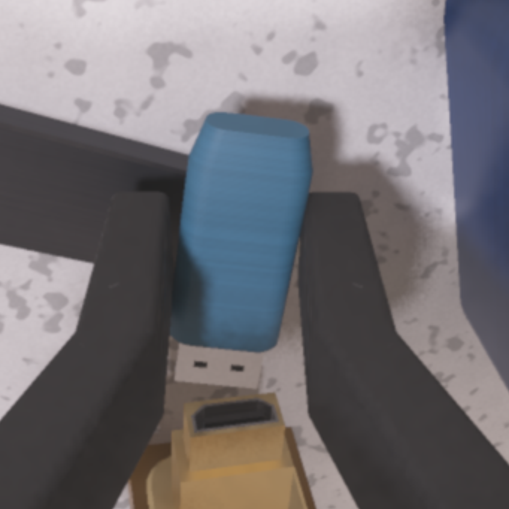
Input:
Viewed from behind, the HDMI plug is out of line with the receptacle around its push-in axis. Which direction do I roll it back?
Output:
Counterclockwise

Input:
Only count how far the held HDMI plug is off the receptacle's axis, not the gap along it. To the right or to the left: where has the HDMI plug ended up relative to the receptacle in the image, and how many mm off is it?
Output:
To the left, 4 mm

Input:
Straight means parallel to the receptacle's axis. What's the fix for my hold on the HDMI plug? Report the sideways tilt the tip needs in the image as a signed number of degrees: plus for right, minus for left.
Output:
5.2°

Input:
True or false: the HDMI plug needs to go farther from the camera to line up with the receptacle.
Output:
True

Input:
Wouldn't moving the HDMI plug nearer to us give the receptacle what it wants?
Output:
No

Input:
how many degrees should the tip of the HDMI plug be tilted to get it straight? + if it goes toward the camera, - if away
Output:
-7.5°

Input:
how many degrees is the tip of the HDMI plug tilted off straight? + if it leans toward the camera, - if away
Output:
+7.5°

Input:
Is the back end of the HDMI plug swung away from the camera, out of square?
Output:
Yes
